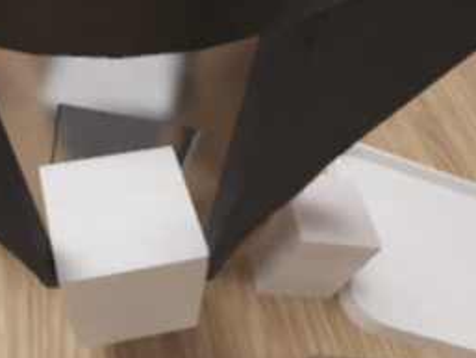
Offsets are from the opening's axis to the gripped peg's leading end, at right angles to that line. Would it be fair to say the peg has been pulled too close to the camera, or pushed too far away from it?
pushed
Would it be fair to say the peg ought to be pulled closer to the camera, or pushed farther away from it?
pulled
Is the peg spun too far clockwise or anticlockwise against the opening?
anticlockwise
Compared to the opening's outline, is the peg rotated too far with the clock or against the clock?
against
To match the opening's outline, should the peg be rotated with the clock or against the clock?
with
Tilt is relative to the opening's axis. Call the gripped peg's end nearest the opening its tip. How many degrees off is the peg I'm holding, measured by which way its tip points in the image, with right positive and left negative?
-9°
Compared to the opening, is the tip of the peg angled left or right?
Left.
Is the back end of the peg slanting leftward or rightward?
It slants rightward.
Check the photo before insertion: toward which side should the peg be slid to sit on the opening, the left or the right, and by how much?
The right, 2.8 mm
